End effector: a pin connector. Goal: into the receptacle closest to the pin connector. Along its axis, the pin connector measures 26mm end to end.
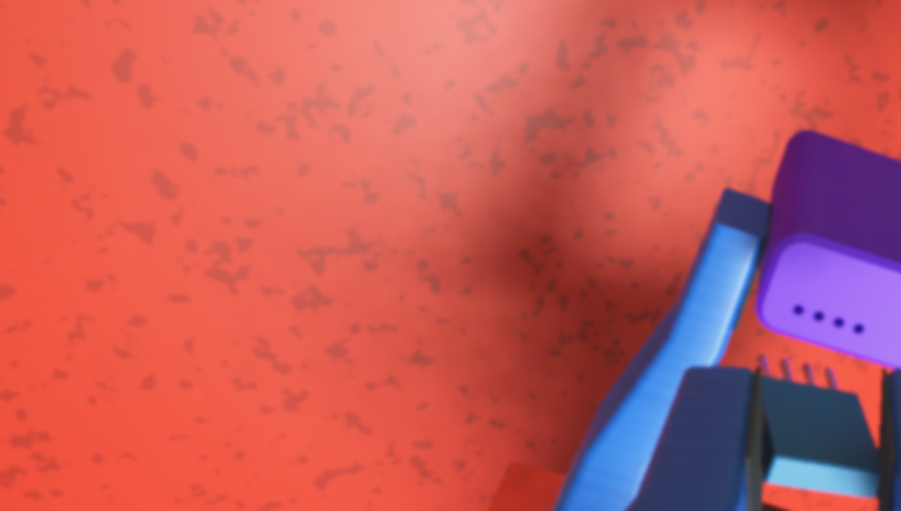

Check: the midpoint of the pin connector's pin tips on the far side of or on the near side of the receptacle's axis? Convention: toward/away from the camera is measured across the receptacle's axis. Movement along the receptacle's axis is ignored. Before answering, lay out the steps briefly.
Tip at [794, 364], receptacle at [828, 319]
Gap along the axis ≈ 18.1 mm
Pushed straight in, it lands at [797, 308]
Its miss has a component of 10.7 px to the near side
Scale that way ≈ 5.42 px/mm
Offset = 10.7 / 5.42 = 2.0 mm
So: near side

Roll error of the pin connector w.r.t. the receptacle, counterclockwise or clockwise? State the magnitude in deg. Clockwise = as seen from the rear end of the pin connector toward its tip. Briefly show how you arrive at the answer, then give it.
Across its tip, its midline runs from [756, 357] to [831, 371]
Matched to the receptacle, that would run from [757, 356] to [831, 371]
So it's rolled about 0°
So: 0°

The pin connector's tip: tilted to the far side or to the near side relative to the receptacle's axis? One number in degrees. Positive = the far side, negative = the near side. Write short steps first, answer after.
Tip at [794, 364]
20 mm back along its center line: [817, 448]
If it were straight, that would be at [790, 441]
The difference has a component of 7.2 px to the far side
At about 6.28 px/mm, that's 7.2 / 6.28 = 1.1 mm
Its rear end leans asin(1.1 / 20) = 3° that way, so its tip points to the near side
So: -3

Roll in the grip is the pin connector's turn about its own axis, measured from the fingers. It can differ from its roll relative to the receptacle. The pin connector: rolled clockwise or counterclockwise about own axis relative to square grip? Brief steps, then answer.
Across its tip, its midline runs from [756, 357] to [831, 371]
Square in the fingers, that would run from [755, 367] to [833, 360]
So it's rolled about 19° clockwise
So: clockwise
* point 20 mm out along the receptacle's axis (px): [828, 383]
